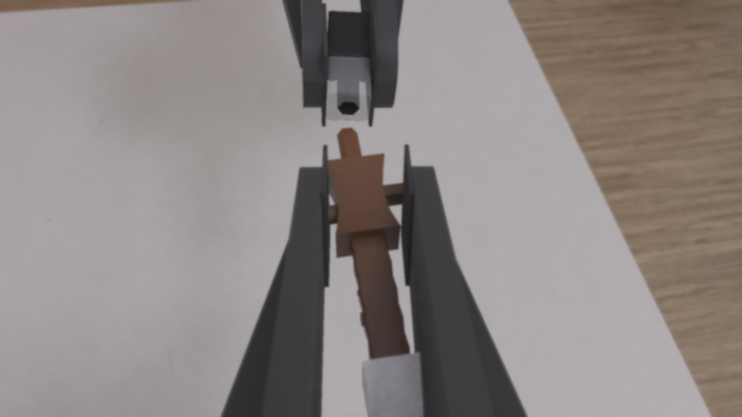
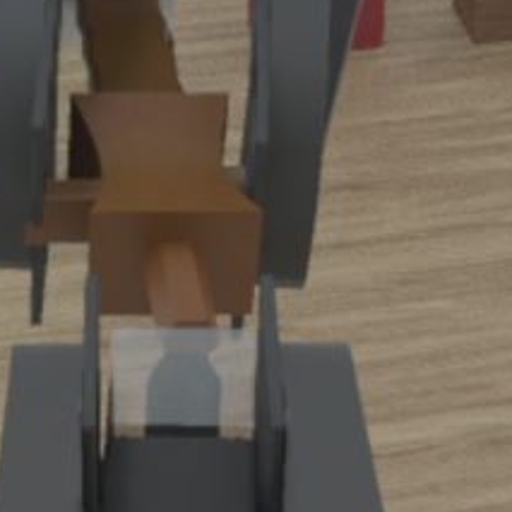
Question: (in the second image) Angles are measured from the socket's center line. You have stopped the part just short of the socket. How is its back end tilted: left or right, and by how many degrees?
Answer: Left, 8.3°

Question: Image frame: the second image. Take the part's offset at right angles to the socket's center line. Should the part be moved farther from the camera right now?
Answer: No

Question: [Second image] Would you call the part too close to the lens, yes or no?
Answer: No

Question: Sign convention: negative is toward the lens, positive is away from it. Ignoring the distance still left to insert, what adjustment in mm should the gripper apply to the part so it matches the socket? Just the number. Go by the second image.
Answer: -1.1
